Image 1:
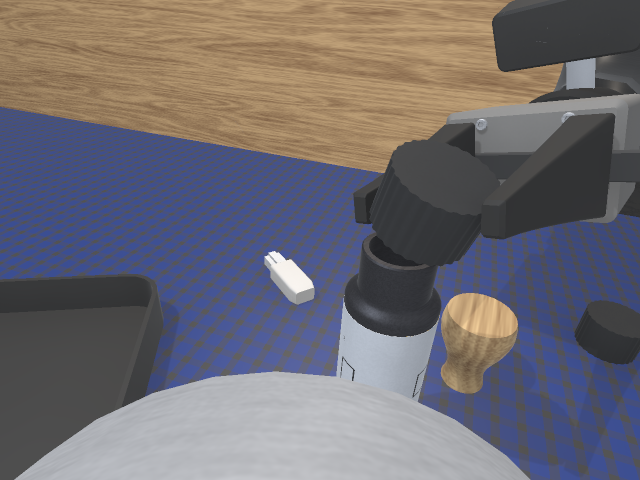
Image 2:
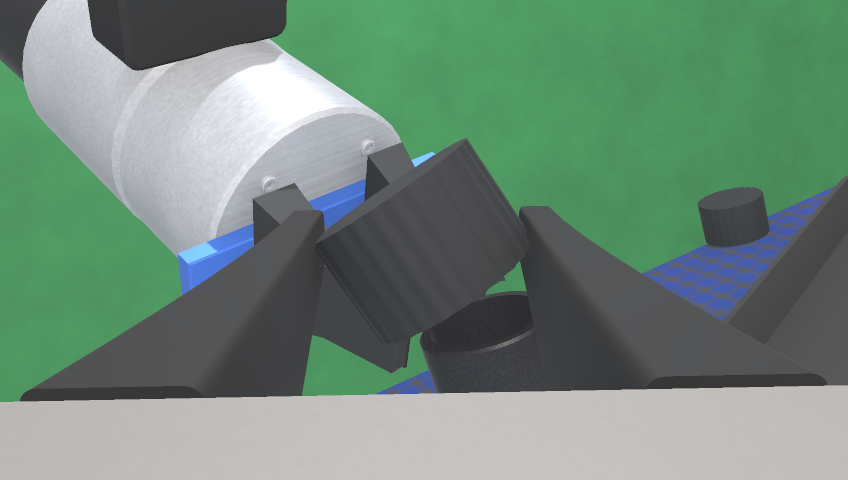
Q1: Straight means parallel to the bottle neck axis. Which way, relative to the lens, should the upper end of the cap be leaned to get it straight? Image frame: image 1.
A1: Away from the lens
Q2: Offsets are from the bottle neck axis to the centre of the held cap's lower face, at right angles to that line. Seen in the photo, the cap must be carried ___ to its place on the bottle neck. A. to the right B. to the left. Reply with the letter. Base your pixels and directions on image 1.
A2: B
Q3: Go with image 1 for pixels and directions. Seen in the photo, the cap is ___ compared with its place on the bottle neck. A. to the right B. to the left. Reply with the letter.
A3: A
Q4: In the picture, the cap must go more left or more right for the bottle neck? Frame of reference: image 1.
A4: More left
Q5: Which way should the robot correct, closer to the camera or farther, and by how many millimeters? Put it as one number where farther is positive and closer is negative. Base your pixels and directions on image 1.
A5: -1.4 mm
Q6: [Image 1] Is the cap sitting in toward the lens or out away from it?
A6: out
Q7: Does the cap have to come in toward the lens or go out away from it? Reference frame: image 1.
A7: in
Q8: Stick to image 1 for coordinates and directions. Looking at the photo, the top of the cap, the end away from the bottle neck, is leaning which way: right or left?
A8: right
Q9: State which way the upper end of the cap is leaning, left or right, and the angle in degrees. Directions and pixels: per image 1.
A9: Right, 13 degrees
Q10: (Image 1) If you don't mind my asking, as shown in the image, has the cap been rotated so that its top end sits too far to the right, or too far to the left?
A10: Its top end sits 13° too far to the right.
